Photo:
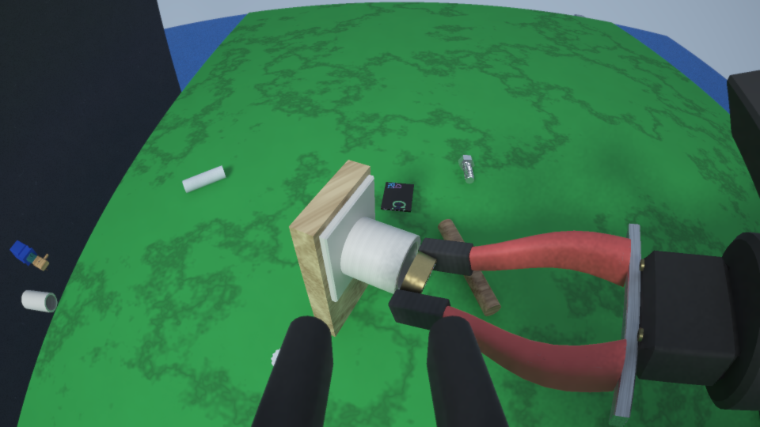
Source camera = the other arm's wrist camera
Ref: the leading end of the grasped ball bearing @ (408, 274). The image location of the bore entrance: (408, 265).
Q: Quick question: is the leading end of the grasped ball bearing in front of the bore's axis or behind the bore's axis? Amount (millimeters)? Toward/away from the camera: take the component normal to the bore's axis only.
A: Unclear from this view: somewhere between 14.0 mm in front and 4.0 mm in front. I'd look again from closer, or from another side.

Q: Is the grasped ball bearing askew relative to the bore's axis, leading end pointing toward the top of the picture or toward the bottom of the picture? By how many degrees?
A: 5 deg up

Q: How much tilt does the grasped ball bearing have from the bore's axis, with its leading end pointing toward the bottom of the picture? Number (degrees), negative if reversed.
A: -5

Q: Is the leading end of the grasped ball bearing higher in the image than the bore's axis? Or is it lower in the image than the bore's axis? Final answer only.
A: Lower

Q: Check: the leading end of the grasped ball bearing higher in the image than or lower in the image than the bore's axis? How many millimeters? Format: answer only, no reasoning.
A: 3.9 mm lower

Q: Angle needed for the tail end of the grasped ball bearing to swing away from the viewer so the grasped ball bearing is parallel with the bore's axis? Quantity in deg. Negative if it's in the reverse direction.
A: -7

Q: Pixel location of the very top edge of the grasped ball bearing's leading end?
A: (419, 251)

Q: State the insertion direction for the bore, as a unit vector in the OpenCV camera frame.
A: [-0.90, -0.31, 0.32]

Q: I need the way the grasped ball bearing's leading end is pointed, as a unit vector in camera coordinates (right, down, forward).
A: [-0.89, -0.41, 0.20]

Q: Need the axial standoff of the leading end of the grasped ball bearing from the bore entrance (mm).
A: 3.7

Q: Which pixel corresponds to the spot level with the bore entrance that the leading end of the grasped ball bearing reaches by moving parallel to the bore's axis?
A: (401, 271)

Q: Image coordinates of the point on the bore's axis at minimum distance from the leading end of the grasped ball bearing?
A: (415, 268)

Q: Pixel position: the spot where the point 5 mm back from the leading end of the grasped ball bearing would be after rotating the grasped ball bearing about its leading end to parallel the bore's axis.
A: (418, 278)
